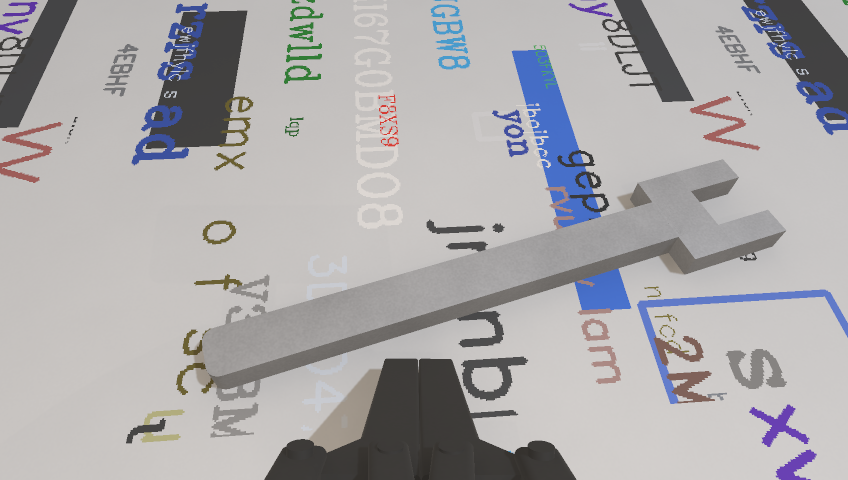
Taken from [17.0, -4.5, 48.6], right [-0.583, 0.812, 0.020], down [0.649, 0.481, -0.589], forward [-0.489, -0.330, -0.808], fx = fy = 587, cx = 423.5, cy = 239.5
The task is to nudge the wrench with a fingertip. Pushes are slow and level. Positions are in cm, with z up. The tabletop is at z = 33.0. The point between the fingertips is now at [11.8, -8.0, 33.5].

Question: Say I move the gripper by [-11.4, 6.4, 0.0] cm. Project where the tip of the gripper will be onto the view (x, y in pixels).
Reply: [779, 225]

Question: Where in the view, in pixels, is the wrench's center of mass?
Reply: [530, 266]

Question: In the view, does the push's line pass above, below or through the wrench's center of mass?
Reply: Below it

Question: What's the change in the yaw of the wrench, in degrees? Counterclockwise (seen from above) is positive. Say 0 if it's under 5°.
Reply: 9

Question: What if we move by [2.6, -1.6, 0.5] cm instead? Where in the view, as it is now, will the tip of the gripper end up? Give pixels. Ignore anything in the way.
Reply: [308, 417]
